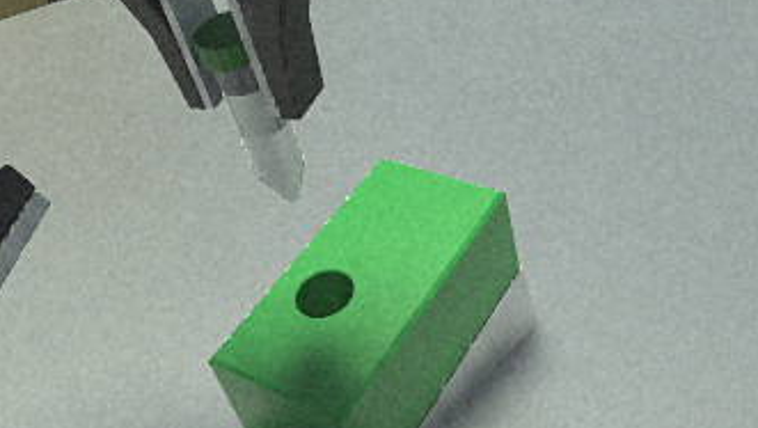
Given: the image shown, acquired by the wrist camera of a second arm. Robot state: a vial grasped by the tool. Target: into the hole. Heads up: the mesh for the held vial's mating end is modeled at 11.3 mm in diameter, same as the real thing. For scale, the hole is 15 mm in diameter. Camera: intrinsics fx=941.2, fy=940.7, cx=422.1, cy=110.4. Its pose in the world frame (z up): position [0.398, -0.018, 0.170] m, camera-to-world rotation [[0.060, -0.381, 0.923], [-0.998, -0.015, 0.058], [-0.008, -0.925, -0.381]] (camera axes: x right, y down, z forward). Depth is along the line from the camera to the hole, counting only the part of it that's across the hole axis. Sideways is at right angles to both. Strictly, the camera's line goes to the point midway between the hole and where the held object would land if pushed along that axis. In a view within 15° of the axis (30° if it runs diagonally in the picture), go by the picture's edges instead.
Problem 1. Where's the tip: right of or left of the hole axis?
Right
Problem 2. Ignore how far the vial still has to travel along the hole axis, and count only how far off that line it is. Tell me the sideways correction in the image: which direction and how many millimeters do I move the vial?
Left, 1 mm
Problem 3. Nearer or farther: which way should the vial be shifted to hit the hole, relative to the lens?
Farther
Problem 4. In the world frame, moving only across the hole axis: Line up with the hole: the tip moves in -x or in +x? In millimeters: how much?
1 mm +x
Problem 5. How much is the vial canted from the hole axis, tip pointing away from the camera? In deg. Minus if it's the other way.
0
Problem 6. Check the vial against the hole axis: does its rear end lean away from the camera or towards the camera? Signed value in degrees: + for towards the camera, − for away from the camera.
0
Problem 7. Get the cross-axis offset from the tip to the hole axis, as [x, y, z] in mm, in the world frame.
[1.1, 1.5, 0.1]
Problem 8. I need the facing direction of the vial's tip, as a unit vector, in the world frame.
[0.28, -0.16, -0.95]
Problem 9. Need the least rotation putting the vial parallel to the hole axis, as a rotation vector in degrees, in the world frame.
[0, 0, 0]
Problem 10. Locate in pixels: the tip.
(292, 198)
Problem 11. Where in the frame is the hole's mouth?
(324, 292)
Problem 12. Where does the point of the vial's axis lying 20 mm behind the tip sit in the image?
(266, 131)
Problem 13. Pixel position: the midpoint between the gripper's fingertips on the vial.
(256, 96)
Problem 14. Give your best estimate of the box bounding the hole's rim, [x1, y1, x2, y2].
[295, 269, 353, 317]
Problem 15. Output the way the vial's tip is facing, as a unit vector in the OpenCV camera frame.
[0.19, 0.77, 0.61]
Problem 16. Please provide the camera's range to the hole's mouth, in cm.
24.1 cm
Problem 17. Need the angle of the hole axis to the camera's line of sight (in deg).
44
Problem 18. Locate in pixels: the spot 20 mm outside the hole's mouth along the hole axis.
(303, 238)
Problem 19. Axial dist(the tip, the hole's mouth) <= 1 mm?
No
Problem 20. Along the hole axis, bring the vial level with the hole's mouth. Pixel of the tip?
(329, 295)
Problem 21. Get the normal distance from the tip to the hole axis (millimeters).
2
